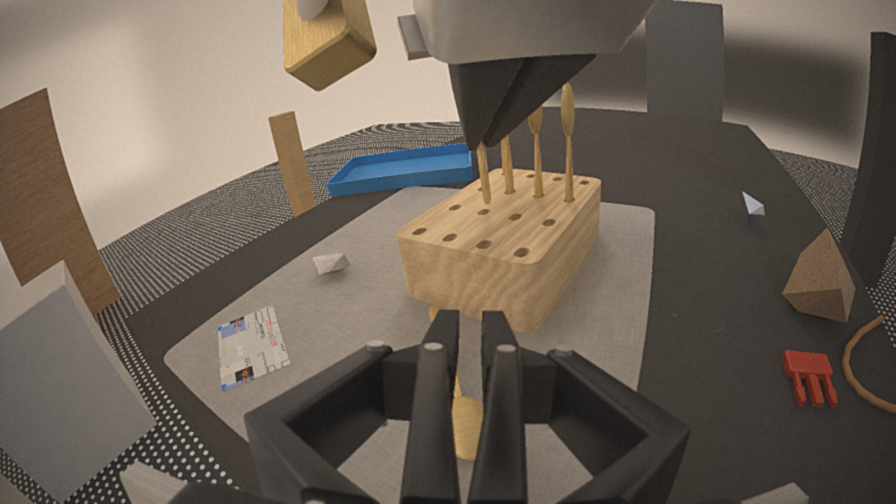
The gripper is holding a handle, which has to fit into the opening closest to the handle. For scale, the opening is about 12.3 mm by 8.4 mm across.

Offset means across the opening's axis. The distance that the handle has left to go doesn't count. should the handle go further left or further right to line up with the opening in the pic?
further left

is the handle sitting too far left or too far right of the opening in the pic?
too far right

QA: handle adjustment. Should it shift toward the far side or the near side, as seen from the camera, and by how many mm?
Far side, 5 mm

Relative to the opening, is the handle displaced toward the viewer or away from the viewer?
Toward the viewer

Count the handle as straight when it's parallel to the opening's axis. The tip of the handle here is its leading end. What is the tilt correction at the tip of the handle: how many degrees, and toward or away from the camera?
13° away from the camera

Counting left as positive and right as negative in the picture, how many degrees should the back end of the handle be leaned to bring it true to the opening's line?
-2°

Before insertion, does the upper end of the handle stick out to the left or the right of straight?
left

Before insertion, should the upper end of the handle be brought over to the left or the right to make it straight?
right
